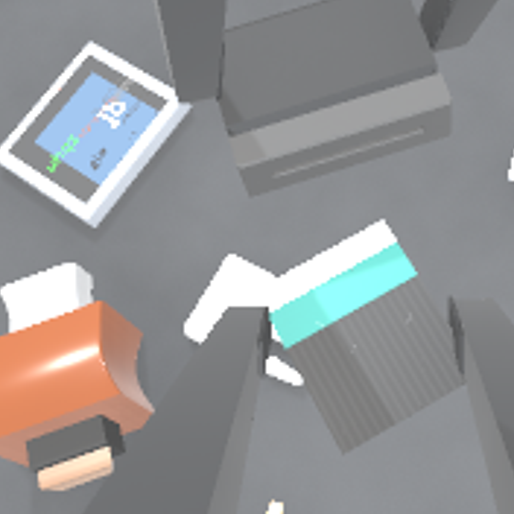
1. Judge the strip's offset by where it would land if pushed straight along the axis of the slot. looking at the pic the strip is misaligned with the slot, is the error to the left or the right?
to the left

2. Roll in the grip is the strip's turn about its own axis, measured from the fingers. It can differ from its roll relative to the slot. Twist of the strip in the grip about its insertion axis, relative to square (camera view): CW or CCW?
CCW

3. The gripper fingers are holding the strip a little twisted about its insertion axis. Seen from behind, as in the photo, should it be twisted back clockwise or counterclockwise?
Clockwise

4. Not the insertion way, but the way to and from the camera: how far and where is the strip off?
10.6 mm too far from the camera

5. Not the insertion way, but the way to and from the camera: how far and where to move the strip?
10.6 mm closer to the camera

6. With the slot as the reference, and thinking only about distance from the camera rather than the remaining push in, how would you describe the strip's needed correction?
Closer to the camera

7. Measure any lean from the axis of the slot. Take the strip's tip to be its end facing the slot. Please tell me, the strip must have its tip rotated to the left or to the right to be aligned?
To the right.
